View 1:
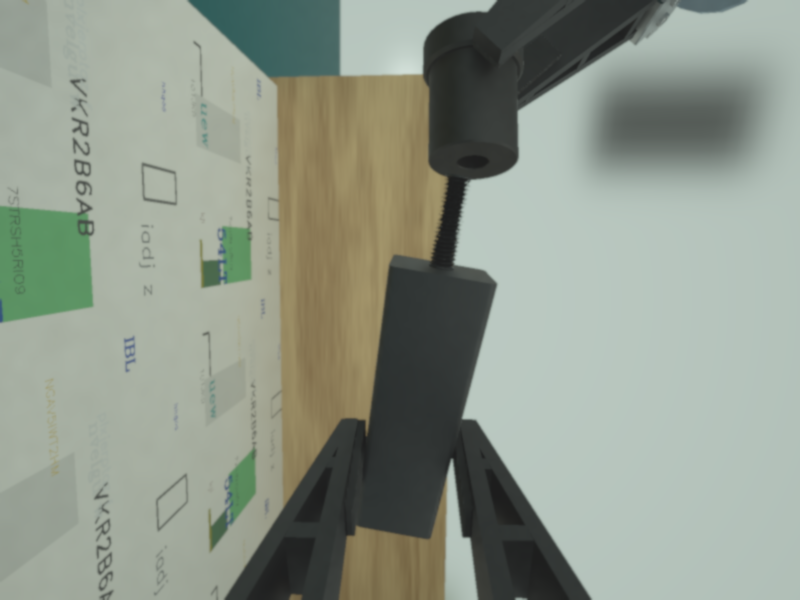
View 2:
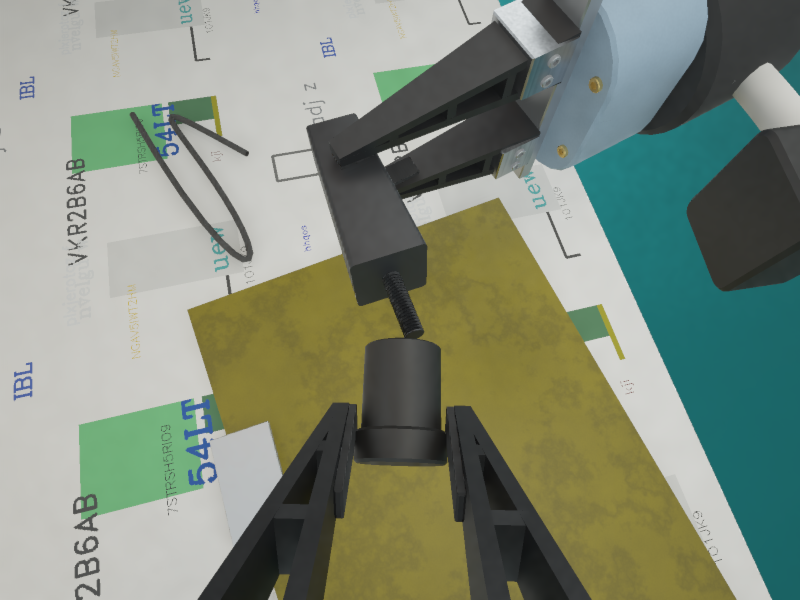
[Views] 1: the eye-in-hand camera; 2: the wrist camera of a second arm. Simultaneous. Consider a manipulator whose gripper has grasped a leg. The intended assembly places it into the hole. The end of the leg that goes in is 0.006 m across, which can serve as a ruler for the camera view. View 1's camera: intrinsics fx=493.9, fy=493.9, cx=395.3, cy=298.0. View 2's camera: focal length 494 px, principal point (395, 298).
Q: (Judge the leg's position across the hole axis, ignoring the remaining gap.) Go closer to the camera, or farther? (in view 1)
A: Farther.

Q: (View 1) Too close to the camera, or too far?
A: Too close.

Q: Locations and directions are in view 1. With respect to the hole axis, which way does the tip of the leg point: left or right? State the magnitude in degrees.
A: right, 11.3°

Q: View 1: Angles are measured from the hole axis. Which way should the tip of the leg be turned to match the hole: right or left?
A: Left

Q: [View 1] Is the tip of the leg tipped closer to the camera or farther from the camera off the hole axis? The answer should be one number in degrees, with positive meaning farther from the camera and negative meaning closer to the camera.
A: -19.9
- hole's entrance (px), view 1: (472, 162)
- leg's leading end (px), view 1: (458, 175)
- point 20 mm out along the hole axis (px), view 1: (473, 248)
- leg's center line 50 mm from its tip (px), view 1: (417, 390)
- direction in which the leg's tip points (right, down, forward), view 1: [0.17, -0.97, -0.20]
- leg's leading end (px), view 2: (414, 335)
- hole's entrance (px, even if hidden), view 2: (402, 348)
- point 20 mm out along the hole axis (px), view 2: (404, 278)
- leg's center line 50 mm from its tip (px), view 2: (361, 204)
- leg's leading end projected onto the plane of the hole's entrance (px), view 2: (414, 351)
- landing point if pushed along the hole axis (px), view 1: (458, 156)

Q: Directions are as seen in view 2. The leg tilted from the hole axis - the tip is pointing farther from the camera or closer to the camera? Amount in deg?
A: closer, 9.4°

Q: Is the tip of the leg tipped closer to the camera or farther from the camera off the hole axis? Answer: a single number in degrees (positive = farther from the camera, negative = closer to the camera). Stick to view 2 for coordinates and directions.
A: -9.4
